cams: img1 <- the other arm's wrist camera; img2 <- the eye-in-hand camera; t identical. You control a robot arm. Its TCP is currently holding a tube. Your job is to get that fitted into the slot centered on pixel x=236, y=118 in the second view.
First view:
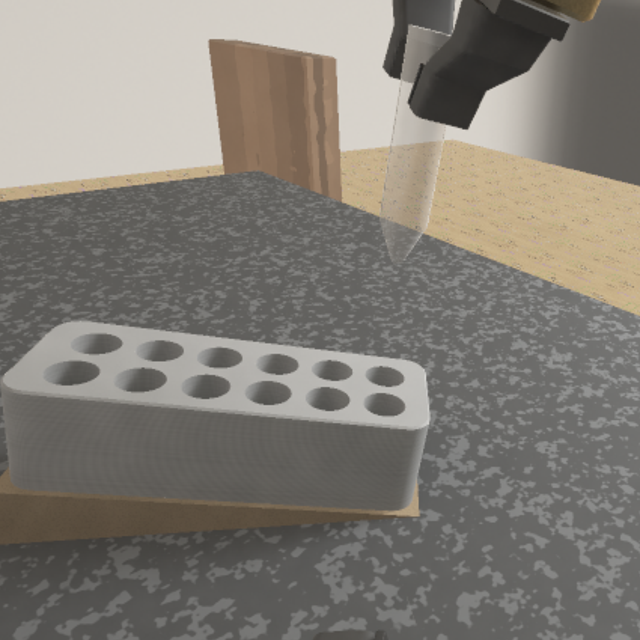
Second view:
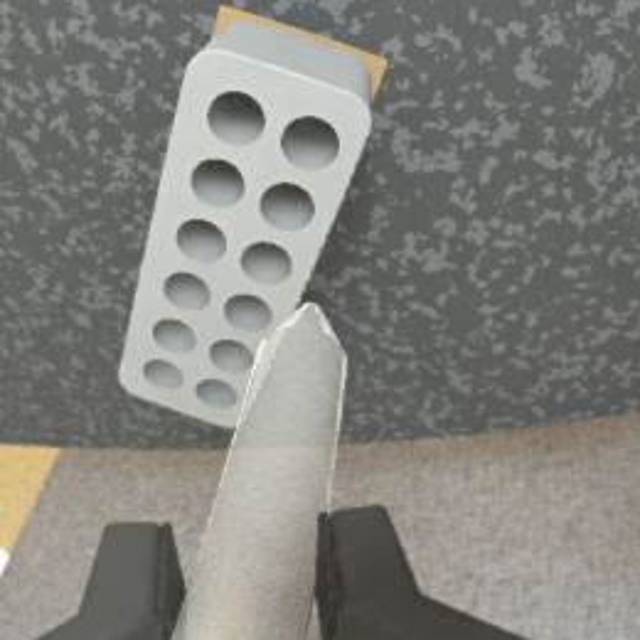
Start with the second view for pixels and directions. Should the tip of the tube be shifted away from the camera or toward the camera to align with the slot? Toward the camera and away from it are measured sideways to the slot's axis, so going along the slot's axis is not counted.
Toward
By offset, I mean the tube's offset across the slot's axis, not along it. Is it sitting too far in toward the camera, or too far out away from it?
Too far out away from it
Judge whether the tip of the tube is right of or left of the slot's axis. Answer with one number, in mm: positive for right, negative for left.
+36
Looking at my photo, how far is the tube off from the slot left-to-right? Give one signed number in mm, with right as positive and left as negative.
+36 mm
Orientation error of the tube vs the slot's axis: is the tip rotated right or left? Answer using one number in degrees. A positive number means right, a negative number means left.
0.0
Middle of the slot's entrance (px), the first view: (385, 376)
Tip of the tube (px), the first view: (396, 261)
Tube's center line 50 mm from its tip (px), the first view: (418, 136)
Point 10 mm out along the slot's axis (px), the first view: (388, 359)
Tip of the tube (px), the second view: (310, 311)
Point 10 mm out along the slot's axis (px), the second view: (229, 130)
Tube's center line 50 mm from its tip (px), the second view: (275, 490)
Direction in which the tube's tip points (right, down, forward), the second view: [0.25, -0.54, 0.81]
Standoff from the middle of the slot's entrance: 75 mm
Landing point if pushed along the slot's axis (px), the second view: (333, 171)
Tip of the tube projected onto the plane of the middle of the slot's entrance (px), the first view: (369, 415)
